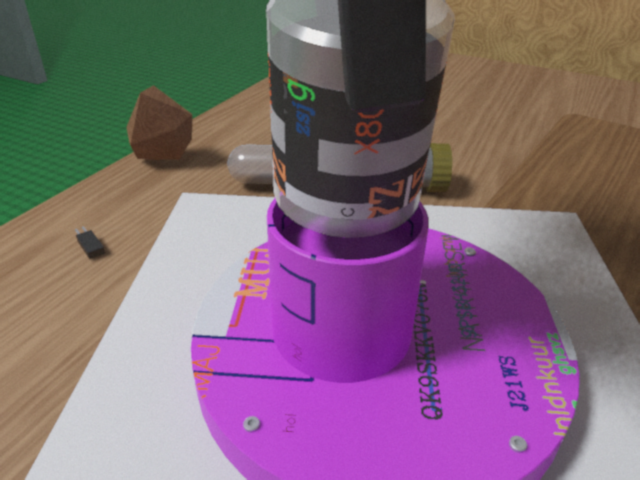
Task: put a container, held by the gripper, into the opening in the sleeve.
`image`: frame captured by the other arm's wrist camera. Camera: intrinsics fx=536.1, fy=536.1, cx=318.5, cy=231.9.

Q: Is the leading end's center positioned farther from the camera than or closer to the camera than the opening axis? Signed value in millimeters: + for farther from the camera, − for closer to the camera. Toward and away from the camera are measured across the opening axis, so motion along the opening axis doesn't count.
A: 4.6
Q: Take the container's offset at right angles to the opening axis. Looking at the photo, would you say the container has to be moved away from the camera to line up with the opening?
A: No
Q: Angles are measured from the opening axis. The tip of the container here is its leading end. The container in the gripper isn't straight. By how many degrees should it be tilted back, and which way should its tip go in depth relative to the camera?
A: 7.7°, tip toward the camera
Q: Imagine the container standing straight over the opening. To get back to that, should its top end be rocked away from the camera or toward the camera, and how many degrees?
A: Away from the camera, 7.7 degrees.
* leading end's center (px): (346, 192)
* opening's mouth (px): (347, 213)
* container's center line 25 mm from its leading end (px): (351, 123)
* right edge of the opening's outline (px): (423, 216)
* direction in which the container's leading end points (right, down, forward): [-0.02, 0.73, 0.68]
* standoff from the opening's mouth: 4.8 mm
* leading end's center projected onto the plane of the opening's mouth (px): (345, 205)
